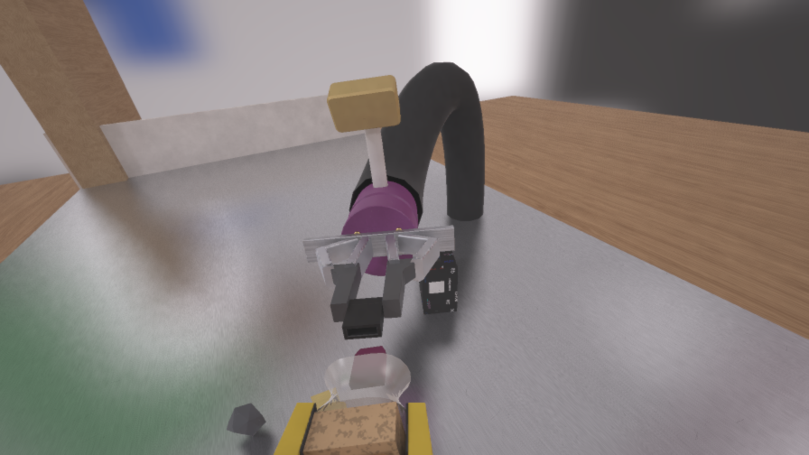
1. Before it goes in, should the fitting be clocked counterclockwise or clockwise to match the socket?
clockwise
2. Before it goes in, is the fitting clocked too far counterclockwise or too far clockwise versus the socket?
counterclockwise
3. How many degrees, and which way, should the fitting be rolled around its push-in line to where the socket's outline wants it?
5.2° clockwise.
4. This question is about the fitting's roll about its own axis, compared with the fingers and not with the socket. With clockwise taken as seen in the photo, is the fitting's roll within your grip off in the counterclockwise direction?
Yes
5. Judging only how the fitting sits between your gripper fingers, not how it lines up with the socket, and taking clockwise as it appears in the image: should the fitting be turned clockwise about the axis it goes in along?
Yes
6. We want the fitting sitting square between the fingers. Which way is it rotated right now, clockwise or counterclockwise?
Right now it's rotated counterclockwise, by 10.5°.
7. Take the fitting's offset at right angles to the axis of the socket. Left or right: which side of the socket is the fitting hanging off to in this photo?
right
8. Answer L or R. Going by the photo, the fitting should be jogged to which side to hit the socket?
L
